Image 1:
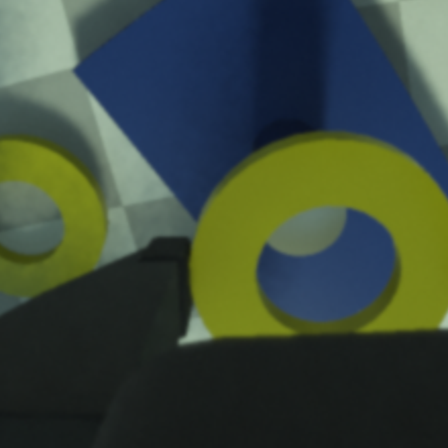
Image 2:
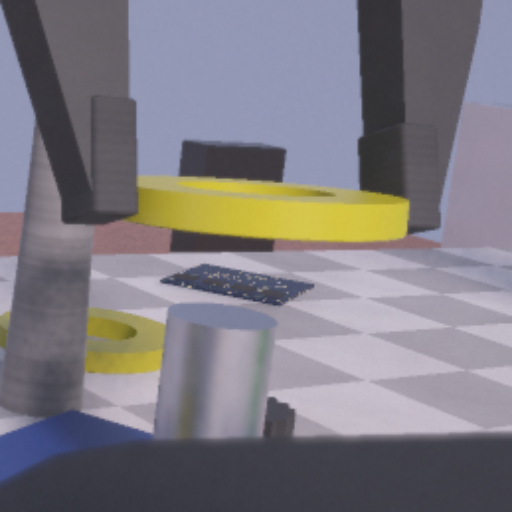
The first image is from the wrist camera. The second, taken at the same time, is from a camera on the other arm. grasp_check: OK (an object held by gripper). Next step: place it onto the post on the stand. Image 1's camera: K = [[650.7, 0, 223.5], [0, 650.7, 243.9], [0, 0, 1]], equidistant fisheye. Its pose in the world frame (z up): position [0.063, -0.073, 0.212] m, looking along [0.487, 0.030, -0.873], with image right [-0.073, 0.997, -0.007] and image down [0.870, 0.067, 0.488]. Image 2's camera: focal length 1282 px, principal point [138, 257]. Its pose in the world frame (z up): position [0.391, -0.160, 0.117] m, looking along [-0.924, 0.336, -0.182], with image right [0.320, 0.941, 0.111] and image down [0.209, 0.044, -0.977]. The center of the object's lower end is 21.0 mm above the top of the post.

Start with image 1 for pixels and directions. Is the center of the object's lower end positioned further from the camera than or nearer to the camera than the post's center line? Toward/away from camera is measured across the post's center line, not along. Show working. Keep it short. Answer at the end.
Image 1: leading end at [325, 261], post at [301, 216]
Image 2: leading end at [253, 223], post at [222, 315]
Let g be the gap along the axis, d the offset away from image 1's camera, and s the offset to the right in image 1
s ≈ 3.4 mm
In image 1 it looks 11.7 mm out along the axis: 0.46 g + 0.89 d - 0.02 s = 11.7
In image 2 it looks 20.7 mm out along the axis: 0.98 g - 0.16 d + 0.15 s = 20.7
Solving: g = 21.0 mm, d = 2.4 mm
Answer: Further

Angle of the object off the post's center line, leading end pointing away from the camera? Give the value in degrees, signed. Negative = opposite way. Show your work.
Leading end at [325, 261]
10 mm back along its center line: [330, 280]
If it were straight, that would be at [331, 283]
The difference has a component of 2.8 px nearer to the camera
At about 3.62 px/mm, that's 2.8 / 3.62 = 0.8 mm
Its back end leans asin(0.8 / 10) = 5° that way, so its leading end points further from the camera
Answer: 5

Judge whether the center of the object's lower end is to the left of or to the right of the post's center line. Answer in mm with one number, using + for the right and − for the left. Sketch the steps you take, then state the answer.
Leading end at [325, 261], post at [301, 216]
Gap along the axis ≈ 21.0 mm
Pushed straight on, it lands at [315, 221]
Its miss has a component of 12.5 px to the right
Scale that way ≈ 3.69 px/mm
Offset = 12.5 / 3.69 = 3.4 mm
Answer: 3.4
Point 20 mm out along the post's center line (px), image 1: [309, 253]
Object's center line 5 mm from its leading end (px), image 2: [255, 200]
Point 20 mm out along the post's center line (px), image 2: [233, 225]
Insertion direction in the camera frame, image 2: [-0.11, 0.98, 0.18]
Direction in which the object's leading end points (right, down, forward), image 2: [-0.07, 0.99, 0.12]
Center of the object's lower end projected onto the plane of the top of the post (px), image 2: [241, 317]

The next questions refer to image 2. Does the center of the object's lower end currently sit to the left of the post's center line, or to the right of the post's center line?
Right

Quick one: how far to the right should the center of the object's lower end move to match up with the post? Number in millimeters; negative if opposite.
-4.1

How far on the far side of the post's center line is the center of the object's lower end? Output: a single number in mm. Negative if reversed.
0.7
